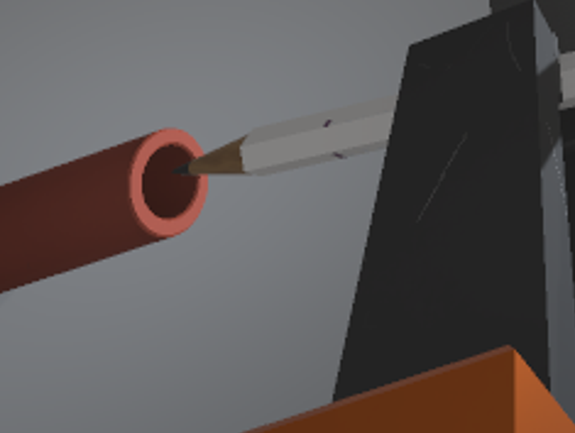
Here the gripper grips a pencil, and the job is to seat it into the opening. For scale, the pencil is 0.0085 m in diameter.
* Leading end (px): [173, 171]
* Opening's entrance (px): [172, 180]
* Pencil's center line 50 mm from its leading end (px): [414, 115]
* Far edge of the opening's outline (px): [197, 171]
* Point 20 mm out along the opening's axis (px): [261, 150]
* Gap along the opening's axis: 7 mm
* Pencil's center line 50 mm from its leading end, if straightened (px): [415, 89]
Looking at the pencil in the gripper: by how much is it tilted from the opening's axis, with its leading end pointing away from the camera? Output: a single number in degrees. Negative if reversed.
3.0
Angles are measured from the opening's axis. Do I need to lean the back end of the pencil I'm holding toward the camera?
No.
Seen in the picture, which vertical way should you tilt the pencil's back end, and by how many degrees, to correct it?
Up, 4.8°
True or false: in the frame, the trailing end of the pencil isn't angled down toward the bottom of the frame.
False
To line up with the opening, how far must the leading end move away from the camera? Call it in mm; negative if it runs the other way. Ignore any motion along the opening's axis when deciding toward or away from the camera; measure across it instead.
7
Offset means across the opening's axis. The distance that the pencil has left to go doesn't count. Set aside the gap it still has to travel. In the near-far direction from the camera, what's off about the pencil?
It's too near the camera.
